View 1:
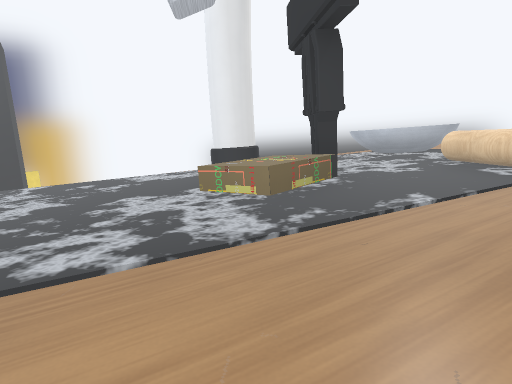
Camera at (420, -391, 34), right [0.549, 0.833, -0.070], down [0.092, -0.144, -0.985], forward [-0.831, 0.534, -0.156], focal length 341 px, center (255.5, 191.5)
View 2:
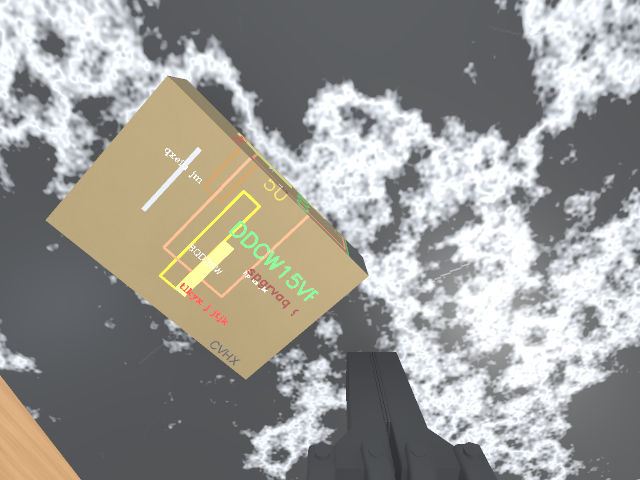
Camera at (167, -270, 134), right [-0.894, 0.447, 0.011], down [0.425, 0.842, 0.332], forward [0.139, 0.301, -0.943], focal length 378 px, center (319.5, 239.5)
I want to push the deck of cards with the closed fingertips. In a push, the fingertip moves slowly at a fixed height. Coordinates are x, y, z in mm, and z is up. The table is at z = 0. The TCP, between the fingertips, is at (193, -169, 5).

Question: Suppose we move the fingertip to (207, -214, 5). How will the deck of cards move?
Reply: It slides along with almost no turn.

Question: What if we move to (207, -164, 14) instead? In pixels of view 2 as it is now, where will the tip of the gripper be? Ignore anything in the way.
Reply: (346, 408)

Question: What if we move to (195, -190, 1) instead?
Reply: (343, 328)

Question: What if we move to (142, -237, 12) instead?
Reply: (433, 167)
